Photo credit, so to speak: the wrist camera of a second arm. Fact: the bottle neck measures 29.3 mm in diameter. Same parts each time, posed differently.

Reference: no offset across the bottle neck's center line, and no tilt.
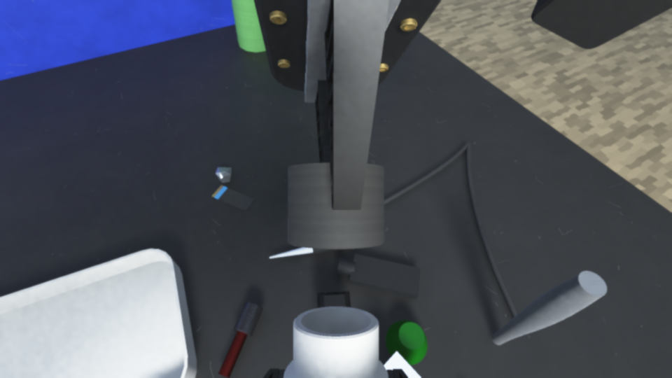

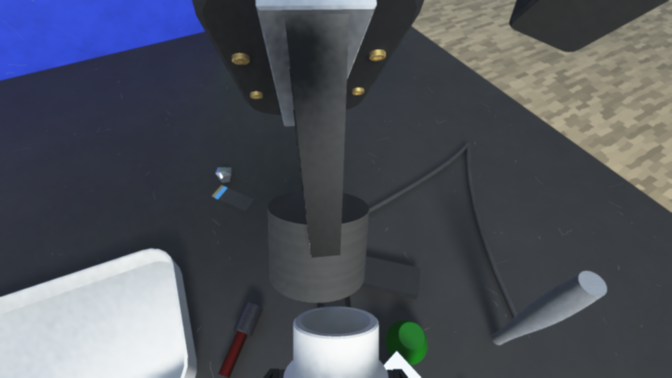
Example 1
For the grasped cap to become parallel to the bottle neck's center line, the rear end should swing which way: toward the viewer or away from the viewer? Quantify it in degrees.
away, 18.8°

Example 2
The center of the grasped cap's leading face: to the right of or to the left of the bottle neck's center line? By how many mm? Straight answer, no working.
left, 6.5 mm

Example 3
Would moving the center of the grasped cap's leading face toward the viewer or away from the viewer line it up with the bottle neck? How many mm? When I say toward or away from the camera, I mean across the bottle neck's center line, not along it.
toward, 2.4 mm
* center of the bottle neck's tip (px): (336, 319)

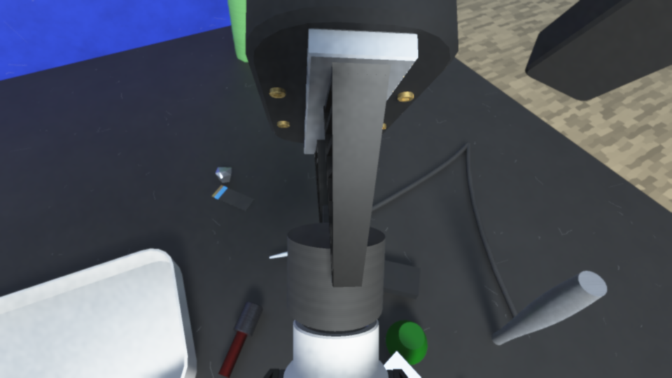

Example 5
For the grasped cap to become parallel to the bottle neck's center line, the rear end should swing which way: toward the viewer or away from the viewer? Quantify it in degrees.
away, 9.4°

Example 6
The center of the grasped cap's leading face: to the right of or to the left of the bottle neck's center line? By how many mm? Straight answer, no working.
left, 0.4 mm

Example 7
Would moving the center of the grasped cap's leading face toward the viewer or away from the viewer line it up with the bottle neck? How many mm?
toward, 2.0 mm
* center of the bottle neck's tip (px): (336, 319)

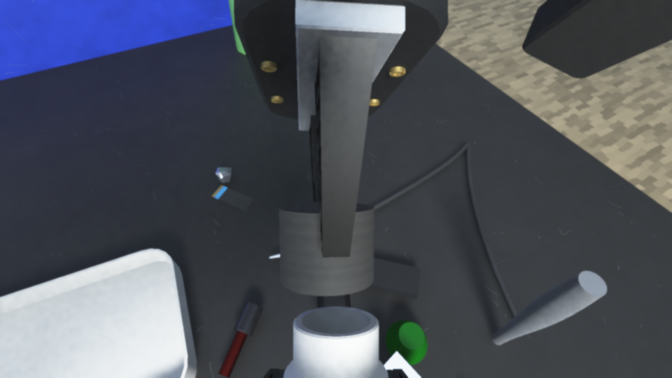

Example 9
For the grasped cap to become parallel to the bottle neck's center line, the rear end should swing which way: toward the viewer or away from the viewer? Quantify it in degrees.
away, 5.4°

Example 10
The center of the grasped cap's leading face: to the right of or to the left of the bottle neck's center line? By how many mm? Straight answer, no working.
left, 3.1 mm

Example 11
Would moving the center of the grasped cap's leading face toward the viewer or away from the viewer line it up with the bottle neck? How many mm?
toward, 4.2 mm
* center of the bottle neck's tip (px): (336, 319)

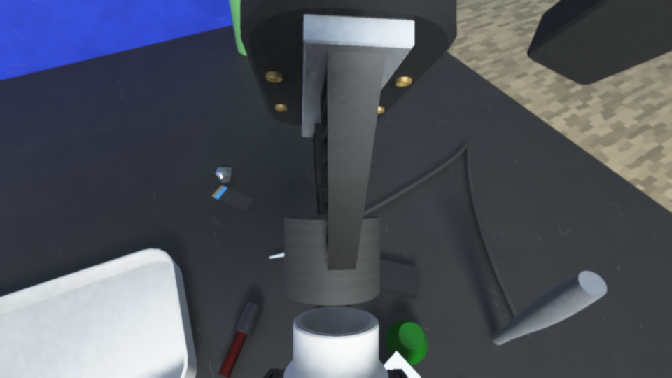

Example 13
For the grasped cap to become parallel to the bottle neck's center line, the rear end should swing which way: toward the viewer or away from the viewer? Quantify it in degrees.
0.0°

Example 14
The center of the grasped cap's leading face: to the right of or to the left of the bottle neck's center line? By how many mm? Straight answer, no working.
left, 1.4 mm

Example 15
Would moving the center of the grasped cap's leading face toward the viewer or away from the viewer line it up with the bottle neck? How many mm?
toward, 1.4 mm
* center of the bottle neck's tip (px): (336, 319)

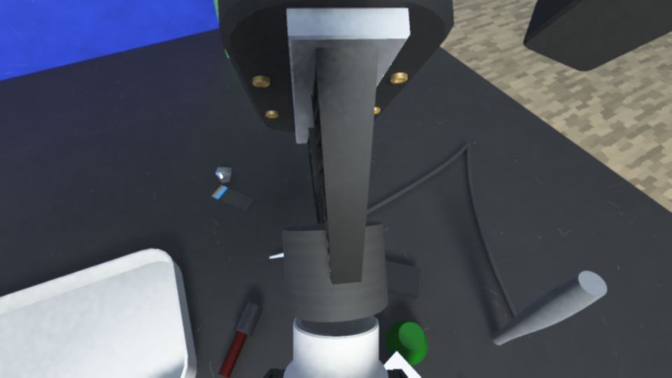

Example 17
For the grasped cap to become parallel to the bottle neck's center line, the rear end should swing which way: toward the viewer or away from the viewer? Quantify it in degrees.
toward, 0.8°

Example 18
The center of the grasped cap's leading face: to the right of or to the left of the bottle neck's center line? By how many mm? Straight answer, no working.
right, 0.5 mm

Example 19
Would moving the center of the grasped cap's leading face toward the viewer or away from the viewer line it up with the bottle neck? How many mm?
away, 5.5 mm
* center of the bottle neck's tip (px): (336, 319)

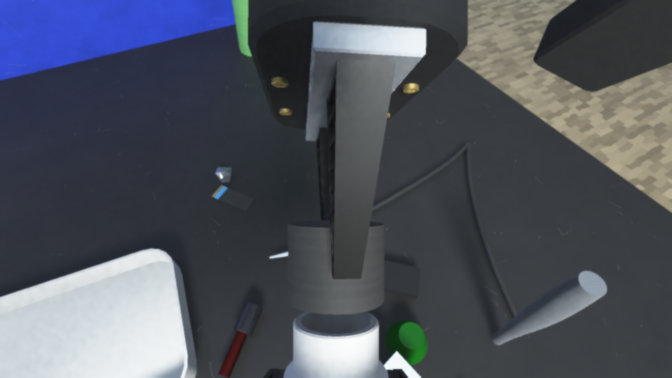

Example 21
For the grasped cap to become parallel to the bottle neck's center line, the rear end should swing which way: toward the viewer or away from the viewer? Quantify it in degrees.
away, 0.1°

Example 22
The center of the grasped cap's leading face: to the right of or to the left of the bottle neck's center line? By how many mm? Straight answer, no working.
0.0 mm

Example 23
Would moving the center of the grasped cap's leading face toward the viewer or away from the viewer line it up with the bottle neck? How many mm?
toward, 0.2 mm
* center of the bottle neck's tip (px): (336, 319)

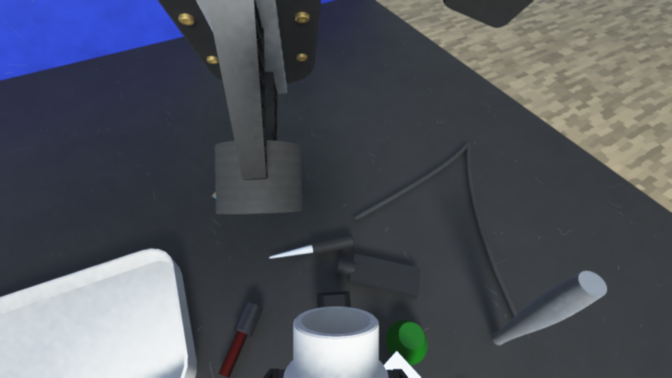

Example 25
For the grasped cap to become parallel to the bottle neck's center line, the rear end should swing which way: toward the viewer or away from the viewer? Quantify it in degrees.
0.0°

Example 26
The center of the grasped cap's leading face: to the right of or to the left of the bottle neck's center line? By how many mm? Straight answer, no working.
left, 27.9 mm

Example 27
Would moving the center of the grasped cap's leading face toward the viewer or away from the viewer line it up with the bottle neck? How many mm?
toward, 20.0 mm
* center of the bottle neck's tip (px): (336, 319)
